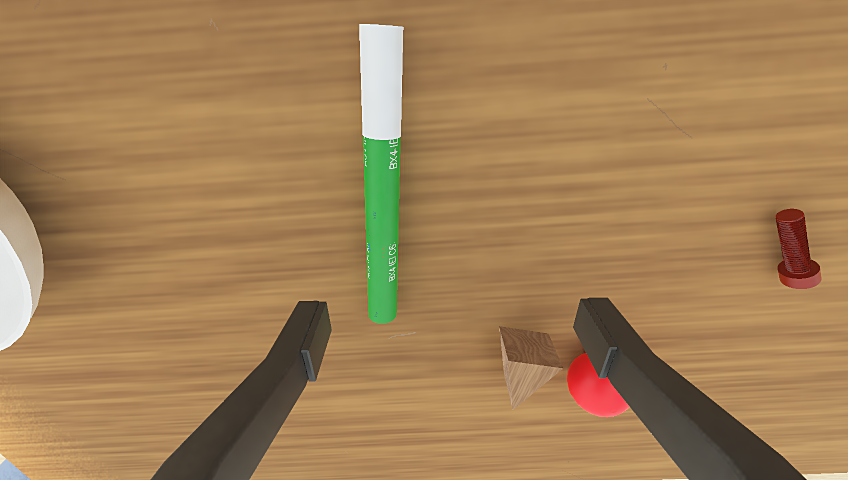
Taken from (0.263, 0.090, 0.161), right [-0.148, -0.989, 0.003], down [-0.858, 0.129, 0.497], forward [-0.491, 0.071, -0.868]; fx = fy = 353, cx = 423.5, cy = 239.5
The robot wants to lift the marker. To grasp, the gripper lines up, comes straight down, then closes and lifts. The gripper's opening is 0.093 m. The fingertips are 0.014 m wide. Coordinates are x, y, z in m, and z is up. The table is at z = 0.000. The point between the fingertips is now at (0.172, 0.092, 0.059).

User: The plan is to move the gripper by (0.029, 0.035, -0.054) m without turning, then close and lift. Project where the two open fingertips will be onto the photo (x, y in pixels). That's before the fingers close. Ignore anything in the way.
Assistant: (267, 200) and (462, 198)

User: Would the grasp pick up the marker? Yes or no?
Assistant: Yes
